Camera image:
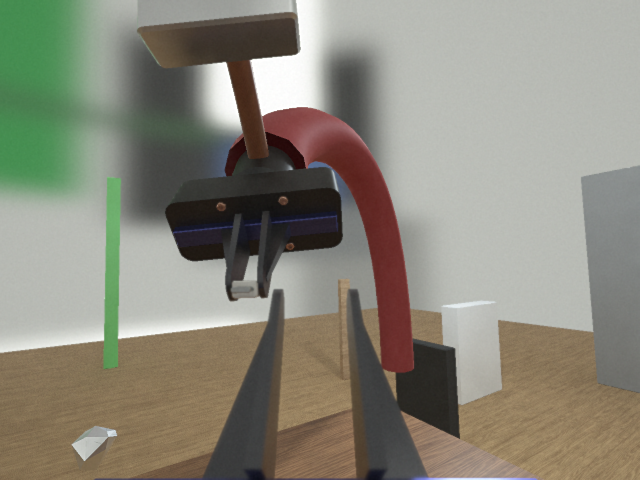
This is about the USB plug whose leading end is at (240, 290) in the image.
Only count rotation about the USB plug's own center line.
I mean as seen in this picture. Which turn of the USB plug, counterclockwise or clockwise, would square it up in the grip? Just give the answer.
Counterclockwise
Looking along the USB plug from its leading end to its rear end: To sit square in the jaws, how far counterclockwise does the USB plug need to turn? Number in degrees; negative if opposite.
4
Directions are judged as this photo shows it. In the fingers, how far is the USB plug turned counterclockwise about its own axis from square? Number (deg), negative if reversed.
-4
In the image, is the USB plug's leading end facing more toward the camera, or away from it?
Toward
